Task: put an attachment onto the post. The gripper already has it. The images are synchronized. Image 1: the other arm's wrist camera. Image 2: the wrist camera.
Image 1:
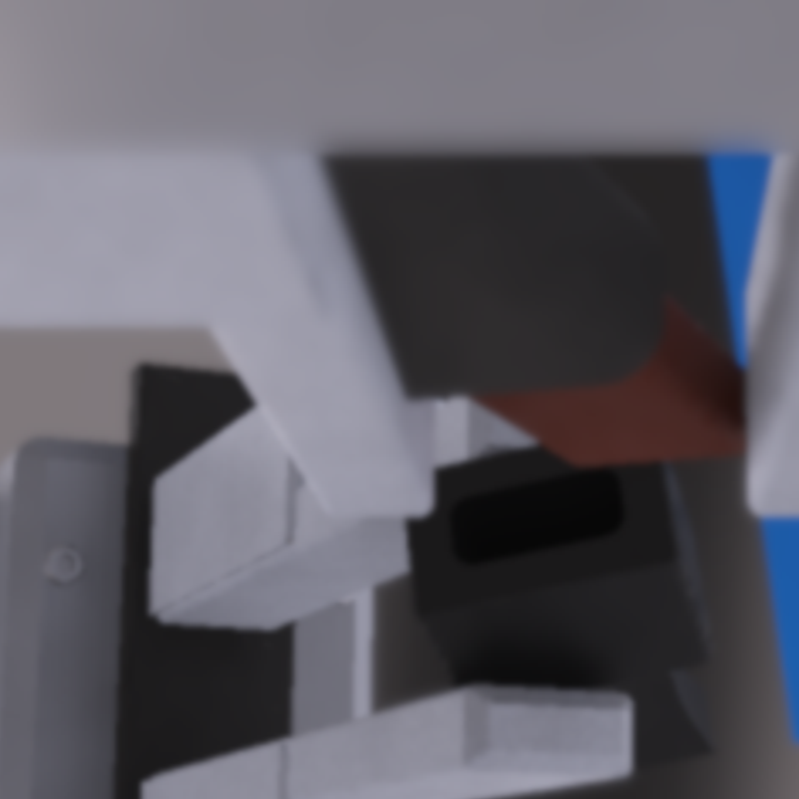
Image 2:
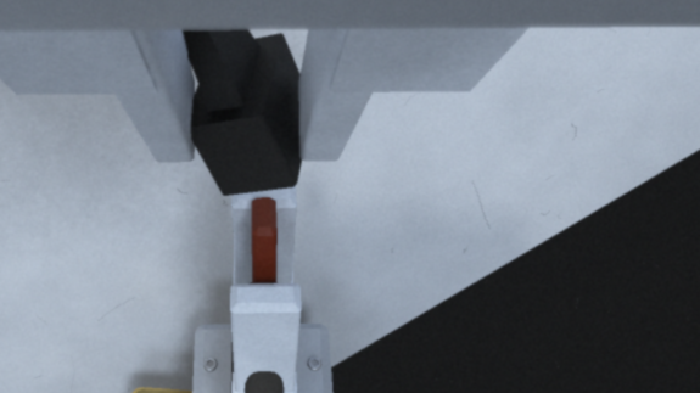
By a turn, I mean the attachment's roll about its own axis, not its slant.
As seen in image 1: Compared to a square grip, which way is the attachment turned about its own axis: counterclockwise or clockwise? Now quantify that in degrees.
counterclockwise, 11.7°
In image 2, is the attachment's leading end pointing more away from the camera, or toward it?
away
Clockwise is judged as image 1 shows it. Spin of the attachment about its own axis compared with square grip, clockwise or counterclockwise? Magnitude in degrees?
counterclockwise, 11.7°
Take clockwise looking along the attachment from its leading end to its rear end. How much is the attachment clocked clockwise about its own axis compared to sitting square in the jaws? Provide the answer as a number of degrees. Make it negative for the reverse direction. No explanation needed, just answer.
-11.7
